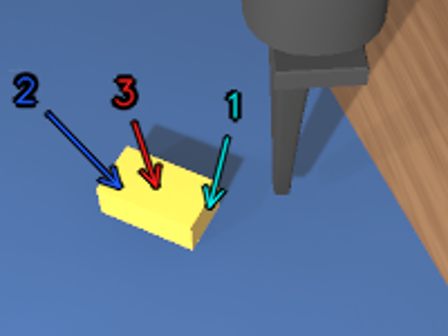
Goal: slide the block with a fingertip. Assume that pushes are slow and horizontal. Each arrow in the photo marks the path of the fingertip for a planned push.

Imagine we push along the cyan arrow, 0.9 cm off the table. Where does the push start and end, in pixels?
From (227, 137) to (209, 206)

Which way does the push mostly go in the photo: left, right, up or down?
down

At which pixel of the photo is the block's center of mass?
(159, 197)

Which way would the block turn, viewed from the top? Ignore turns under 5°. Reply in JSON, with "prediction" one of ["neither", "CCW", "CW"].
{"prediction": "CW"}
